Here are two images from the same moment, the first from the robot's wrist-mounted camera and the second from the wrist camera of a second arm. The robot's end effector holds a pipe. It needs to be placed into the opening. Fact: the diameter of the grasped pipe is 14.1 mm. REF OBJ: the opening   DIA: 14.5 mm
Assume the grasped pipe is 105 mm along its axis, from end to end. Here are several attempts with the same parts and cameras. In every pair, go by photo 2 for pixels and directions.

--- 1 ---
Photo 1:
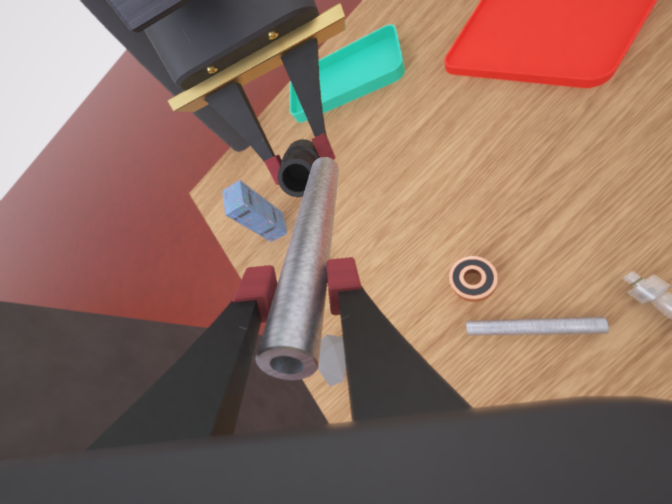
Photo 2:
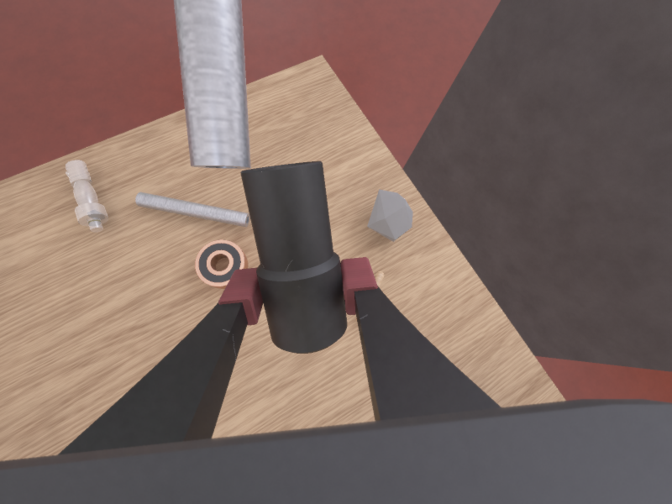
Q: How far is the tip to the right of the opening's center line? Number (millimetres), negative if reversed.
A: -14
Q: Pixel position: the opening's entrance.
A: [281, 165]

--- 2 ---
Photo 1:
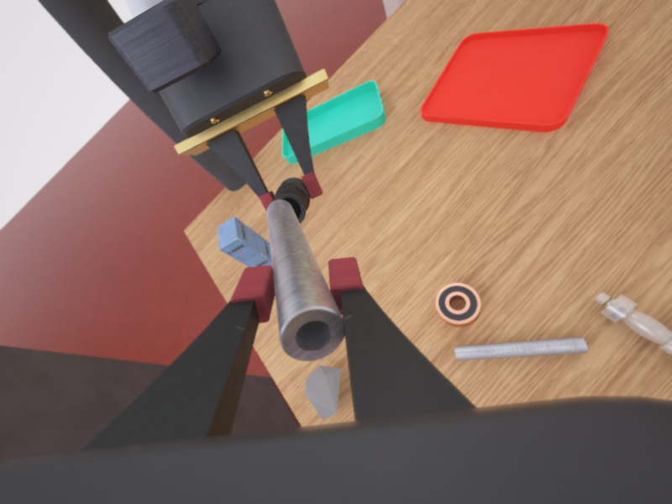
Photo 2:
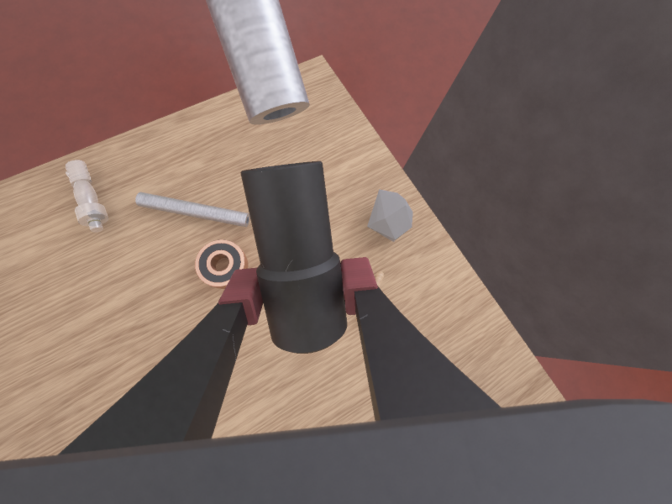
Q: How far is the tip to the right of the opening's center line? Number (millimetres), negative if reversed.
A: 2
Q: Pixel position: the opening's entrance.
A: [281, 165]
